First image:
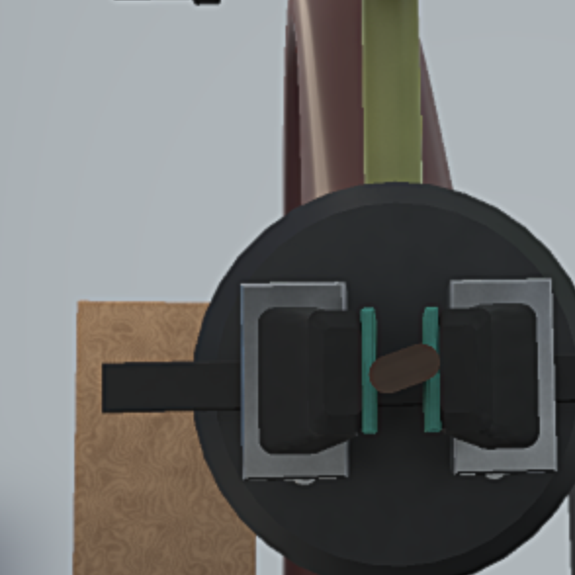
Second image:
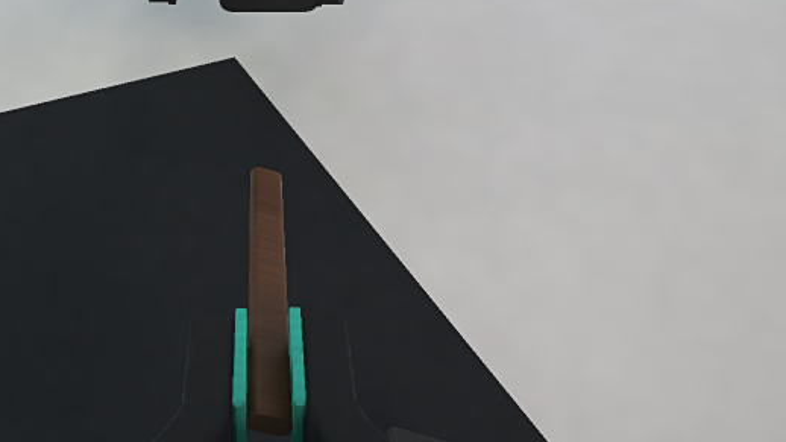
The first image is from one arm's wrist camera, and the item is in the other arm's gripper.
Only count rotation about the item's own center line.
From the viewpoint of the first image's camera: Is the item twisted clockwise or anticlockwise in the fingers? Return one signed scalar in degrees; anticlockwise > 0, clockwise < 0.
19
